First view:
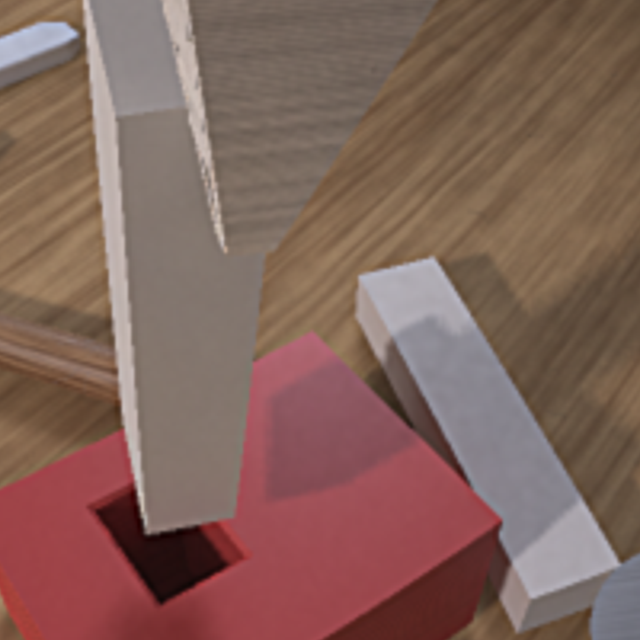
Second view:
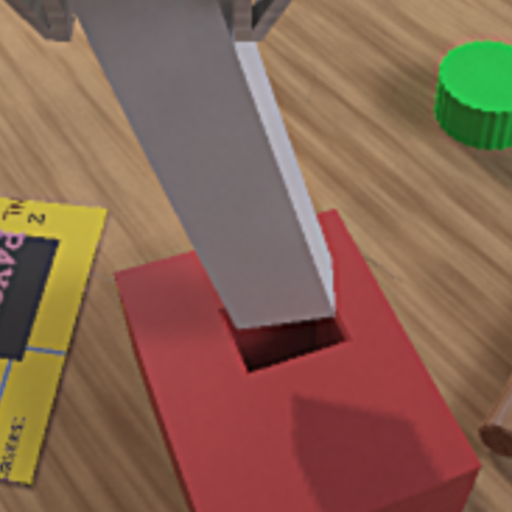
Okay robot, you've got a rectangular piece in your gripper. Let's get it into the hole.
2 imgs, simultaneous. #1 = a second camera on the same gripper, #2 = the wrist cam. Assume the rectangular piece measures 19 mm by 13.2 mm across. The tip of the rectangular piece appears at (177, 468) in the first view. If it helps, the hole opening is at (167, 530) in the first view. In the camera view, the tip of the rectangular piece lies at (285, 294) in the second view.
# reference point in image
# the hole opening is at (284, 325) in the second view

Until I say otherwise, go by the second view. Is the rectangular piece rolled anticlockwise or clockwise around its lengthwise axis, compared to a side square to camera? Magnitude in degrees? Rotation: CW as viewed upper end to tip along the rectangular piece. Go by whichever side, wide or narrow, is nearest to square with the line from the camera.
18° clockwise

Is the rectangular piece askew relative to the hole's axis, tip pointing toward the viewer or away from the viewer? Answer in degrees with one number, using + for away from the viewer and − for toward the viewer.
1

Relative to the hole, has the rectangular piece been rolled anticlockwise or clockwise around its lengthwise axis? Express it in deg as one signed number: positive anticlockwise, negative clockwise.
-20

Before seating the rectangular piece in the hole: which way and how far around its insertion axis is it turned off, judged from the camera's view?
clockwise 20°

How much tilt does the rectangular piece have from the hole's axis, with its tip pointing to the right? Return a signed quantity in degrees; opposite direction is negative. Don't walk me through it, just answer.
13

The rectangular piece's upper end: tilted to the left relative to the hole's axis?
Yes

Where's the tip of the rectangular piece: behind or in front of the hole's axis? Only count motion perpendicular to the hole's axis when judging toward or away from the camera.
In front

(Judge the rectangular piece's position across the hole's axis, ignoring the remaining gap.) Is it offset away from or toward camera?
Toward

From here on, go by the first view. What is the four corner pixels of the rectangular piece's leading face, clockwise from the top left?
(123, 421), (206, 406), (234, 517), (146, 534)

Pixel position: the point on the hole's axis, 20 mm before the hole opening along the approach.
(157, 457)

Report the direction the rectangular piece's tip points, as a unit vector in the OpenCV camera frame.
[0.02, 0.62, 0.79]

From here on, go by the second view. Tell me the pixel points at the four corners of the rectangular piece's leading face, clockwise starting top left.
(238, 273), (331, 259), (335, 315), (237, 329)

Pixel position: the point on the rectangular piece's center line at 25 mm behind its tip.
(252, 219)

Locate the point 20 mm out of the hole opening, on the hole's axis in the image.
(283, 270)

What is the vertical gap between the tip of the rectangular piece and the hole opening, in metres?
0.016

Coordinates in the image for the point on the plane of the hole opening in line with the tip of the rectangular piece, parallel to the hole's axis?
(285, 336)

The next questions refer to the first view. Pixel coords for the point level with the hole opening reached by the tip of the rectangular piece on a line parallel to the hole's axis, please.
(184, 526)
